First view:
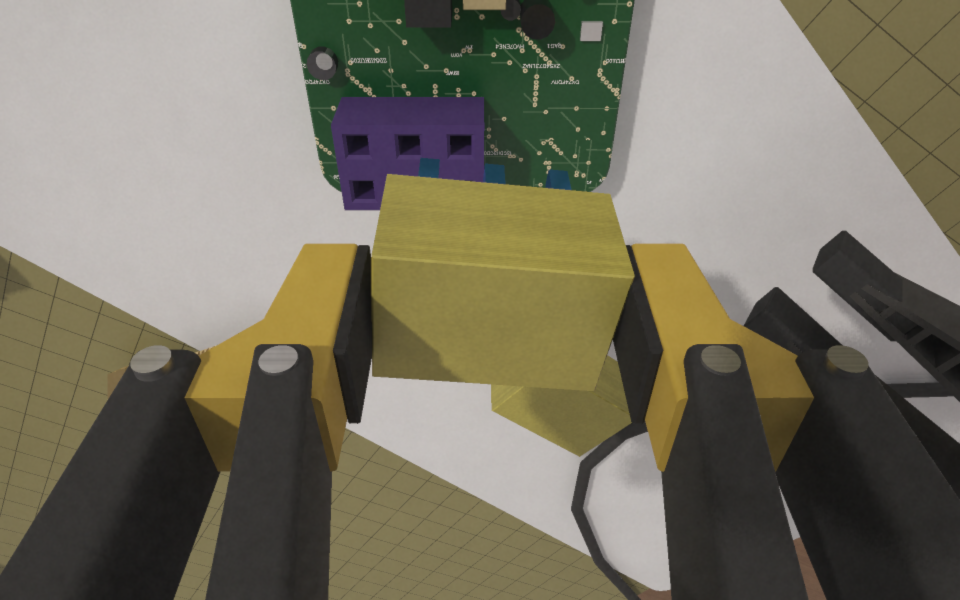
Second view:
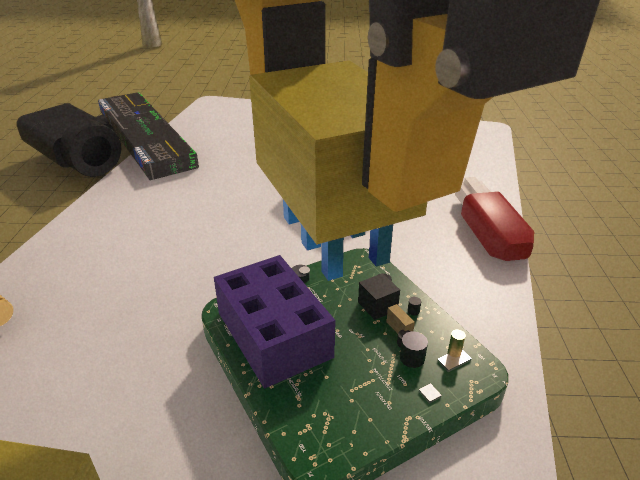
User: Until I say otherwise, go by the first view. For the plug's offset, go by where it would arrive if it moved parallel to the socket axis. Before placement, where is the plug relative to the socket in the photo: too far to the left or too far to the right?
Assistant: It's too far to the right.
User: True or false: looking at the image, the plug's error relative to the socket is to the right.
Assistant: True
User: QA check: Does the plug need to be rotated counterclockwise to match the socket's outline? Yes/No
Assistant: Yes
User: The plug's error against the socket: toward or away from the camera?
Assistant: Toward
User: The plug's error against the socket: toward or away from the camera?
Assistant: Toward
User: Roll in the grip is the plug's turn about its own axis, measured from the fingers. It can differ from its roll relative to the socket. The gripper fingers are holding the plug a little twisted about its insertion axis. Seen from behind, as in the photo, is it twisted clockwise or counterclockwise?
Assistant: Clockwise
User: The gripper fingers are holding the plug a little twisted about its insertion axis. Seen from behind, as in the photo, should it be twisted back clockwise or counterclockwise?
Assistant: Counterclockwise
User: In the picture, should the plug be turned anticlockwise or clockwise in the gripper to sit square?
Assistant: anticlockwise
